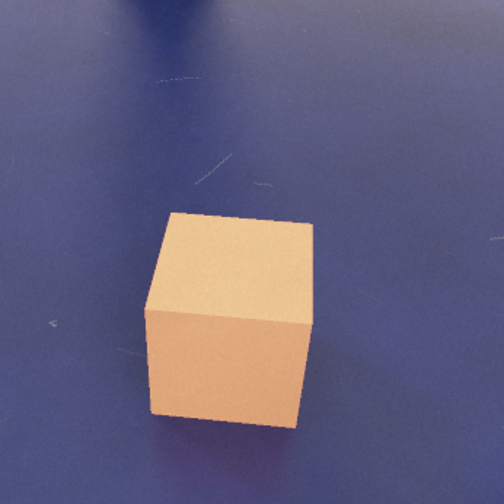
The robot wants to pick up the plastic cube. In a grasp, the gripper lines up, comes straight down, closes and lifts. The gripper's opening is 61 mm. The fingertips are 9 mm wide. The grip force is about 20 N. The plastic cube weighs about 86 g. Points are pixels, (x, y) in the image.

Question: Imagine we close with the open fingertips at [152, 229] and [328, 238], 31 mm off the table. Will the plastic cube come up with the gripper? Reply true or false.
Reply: false
